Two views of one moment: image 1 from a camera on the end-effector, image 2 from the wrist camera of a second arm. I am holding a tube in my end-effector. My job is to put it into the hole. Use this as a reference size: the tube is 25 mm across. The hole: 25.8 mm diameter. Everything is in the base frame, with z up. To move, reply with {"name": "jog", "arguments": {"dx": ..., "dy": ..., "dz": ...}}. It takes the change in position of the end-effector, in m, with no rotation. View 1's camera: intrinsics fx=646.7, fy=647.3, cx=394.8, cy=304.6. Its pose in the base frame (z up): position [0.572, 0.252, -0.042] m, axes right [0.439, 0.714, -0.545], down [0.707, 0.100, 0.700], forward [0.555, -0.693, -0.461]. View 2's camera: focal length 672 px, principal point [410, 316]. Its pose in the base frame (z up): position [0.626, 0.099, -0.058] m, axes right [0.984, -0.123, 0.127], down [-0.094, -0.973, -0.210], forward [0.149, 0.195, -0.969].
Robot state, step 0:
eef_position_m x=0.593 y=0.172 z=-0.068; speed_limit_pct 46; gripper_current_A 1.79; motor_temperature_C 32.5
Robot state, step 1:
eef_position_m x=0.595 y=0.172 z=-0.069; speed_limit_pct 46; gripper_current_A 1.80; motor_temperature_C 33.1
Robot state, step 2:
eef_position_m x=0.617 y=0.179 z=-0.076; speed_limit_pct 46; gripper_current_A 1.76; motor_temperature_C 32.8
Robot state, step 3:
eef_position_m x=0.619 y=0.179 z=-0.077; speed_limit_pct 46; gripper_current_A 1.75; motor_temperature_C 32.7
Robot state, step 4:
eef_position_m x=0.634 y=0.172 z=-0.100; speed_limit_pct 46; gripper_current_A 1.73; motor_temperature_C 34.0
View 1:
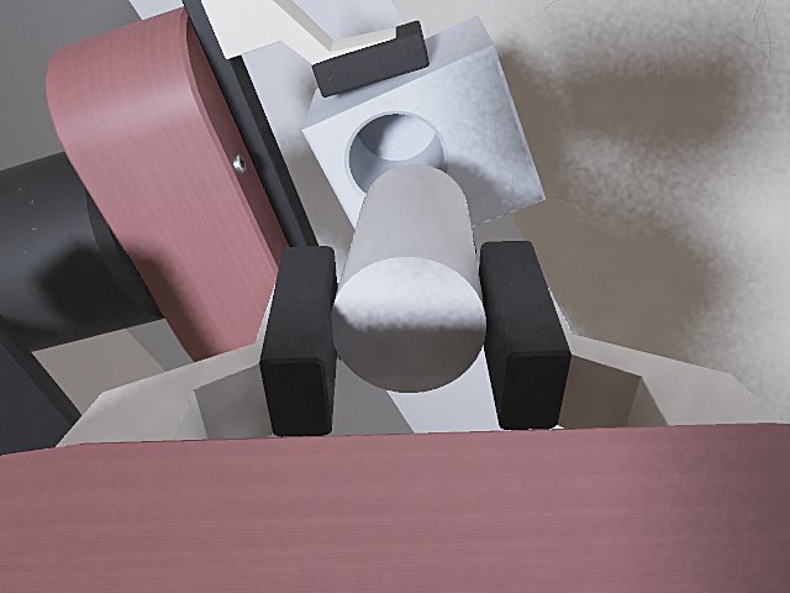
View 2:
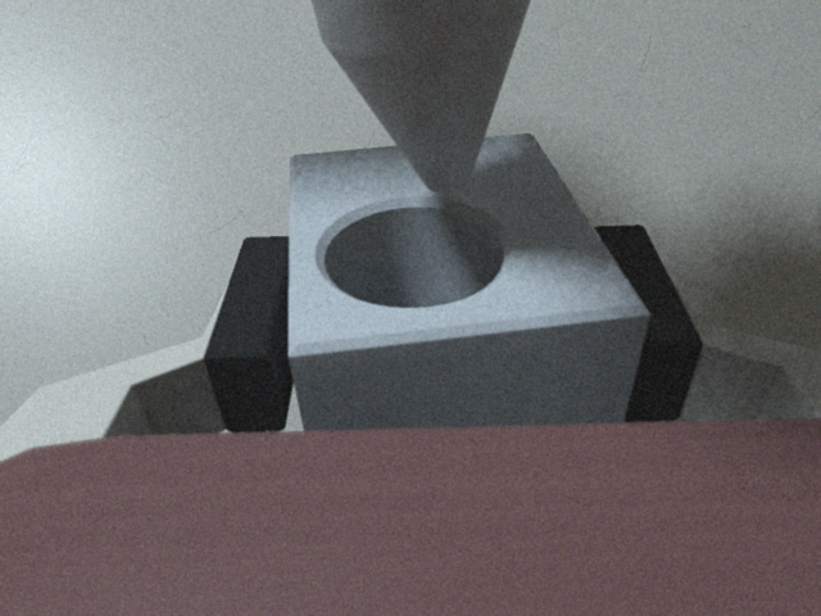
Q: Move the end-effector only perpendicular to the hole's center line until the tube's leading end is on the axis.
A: {"name": "jog", "arguments": {"dx": -0.006, "dy": -0.003, "dz": 0.002}}

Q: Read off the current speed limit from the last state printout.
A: 46%

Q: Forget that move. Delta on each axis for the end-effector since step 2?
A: x=0.017 y=-0.007 z=-0.024

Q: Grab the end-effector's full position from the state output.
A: x=0.634 y=0.172 z=-0.100
